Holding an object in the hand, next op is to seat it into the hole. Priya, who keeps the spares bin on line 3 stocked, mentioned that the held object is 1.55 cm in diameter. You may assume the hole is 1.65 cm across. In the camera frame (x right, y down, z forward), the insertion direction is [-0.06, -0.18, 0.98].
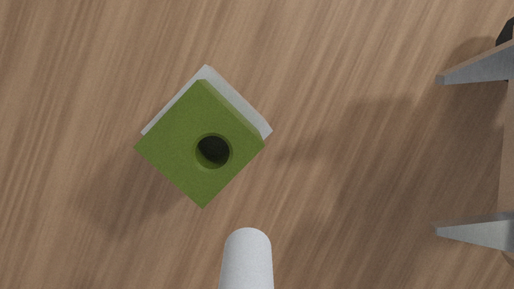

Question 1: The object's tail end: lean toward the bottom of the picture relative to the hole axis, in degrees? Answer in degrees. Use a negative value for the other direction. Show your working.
Leading end at (247, 246)
10 mm back along its center line: (247, 264)
If it were straight, that would be at (249, 261)
The difference has a component of 3.0 px toward the bottom of the picture
At about 3.03 px/mm, that's 3.0 / 3.03 = 1.0 mm
Its tail end leans asin(1.0 / 10) = 6° that way, so its leading end points toward the top of the picture
So: 6

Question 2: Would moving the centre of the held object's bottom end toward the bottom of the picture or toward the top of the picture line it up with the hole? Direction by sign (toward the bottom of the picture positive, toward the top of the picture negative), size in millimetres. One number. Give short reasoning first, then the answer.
Leading end at (247, 246), hole at (212, 153)
Gap along the axis ≈ 60.8 mm
Pushed straight in, it lands at (243, 192)
Its miss has a component of 39.3 px toward the bottom of the picture
Scale that way ≈ 2.01 px/mm
Offset = 39.3 / 2.01 = 19.6 mm
So: -19.6

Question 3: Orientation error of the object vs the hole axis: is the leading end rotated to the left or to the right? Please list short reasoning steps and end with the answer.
Leading end at (247, 246)
10 mm back along its center line: (247, 264)
If it were straight, that would be at (249, 261)
The difference has a component of 1.8 px to the left
At about 3.26 px/mm, that's 1.8 / 3.26 = 0.6 mm
Its tail end leans asin(0.6 / 10) = 3° that way, so its leading end points to the right
So: Right

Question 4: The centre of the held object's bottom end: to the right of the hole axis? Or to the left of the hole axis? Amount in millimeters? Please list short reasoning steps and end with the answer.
Leading end at (247, 246), hole at (212, 153)
Gap along the axis ≈ 60.8 mm
Pushed straight in, it lands at (243, 192)
Its miss has a component of 31.0 px to the right
Scale that way ≈ 2.07 px/mm
Offset = 31.0 / 2.07 = 15.0 mm
So: 15.0 mm right

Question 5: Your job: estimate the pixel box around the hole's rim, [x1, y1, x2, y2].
[194, 136, 229, 170]

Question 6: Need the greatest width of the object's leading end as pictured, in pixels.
42

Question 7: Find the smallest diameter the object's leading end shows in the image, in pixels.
37

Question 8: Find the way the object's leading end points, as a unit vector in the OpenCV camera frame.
[0.00, -0.27, 0.96]
